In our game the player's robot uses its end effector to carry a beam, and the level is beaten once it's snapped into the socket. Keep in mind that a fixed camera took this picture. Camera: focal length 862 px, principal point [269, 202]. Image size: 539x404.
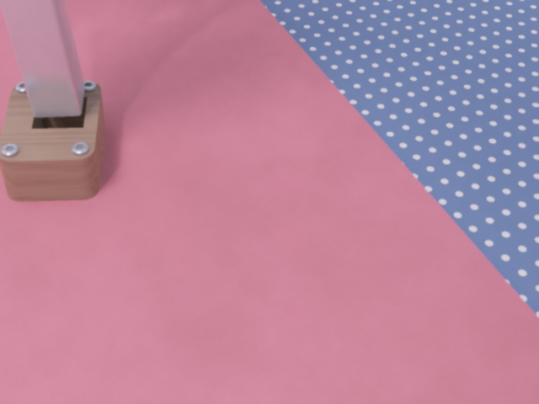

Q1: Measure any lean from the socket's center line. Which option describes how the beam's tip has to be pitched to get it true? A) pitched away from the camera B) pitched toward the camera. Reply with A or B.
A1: B

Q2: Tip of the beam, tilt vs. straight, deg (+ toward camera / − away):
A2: -5°

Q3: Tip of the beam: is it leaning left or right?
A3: Right.

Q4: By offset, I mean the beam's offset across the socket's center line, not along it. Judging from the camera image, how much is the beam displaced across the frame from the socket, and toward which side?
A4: 0.7 mm toward the right

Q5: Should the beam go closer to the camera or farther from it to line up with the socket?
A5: Closer
